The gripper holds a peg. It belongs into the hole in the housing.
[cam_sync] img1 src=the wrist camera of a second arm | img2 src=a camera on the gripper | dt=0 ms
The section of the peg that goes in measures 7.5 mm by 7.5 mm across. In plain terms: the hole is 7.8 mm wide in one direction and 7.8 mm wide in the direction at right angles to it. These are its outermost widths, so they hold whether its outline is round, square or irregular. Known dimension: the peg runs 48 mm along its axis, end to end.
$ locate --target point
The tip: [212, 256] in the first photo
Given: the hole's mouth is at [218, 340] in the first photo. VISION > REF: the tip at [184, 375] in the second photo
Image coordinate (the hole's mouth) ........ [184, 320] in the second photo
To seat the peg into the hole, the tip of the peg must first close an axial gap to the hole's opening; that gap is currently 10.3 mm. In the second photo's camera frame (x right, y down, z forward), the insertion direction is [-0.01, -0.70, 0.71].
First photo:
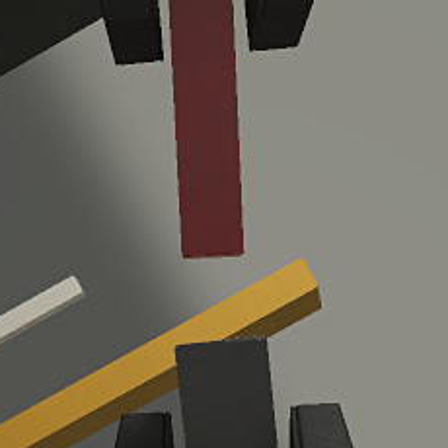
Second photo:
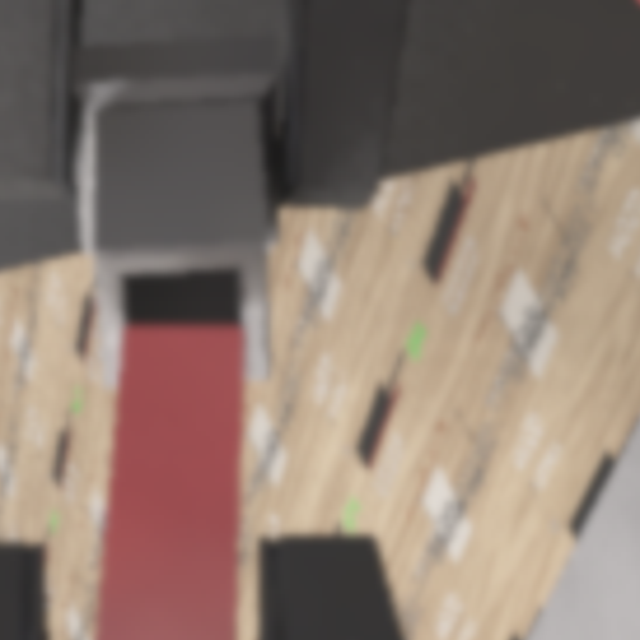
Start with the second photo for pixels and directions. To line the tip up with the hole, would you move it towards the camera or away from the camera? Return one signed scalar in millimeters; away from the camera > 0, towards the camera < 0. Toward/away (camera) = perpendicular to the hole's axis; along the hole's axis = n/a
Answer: 4
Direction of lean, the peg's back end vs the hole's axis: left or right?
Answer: Left
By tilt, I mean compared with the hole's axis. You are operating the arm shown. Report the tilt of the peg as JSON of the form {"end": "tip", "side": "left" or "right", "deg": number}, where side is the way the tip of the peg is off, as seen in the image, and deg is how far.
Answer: {"end": "tip", "side": "right", "deg": 3}
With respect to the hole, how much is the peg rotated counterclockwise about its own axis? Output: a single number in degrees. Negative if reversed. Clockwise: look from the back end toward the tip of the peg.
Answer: -2
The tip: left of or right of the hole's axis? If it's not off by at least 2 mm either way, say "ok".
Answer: ok
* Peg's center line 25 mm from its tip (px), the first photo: [202, 44]
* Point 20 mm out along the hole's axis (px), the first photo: [201, 180]
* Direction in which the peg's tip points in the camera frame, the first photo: [0.05, 0.99, 0.15]
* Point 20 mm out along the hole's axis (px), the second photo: [192, 522]
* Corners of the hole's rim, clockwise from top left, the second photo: [121, 275], [242, 269], [245, 364], [128, 370]
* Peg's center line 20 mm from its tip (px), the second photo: [172, 587]
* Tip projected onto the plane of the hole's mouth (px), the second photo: [180, 276]
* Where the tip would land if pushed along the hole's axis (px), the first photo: [221, 340]
